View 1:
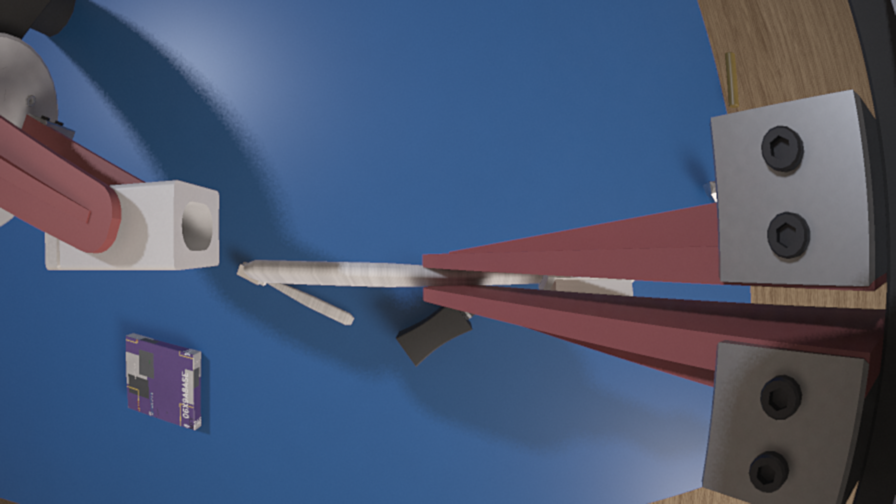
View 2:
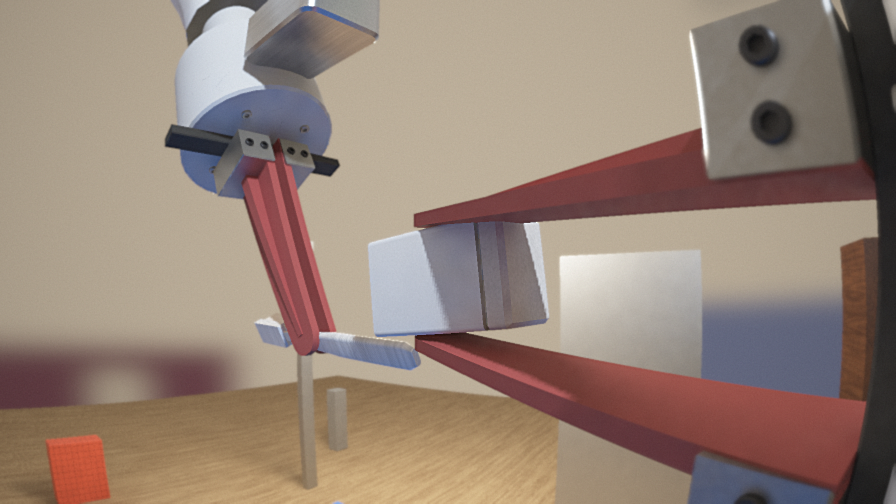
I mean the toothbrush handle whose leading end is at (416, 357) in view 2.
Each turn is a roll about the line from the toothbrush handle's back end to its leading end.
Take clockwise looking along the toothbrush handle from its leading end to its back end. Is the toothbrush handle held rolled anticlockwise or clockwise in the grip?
anticlockwise

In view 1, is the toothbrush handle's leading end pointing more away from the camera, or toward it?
away

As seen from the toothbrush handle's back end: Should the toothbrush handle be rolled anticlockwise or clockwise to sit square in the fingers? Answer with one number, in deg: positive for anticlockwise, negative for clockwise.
25

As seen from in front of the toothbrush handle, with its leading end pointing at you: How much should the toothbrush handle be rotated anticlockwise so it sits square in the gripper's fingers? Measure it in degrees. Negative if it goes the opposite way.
-25
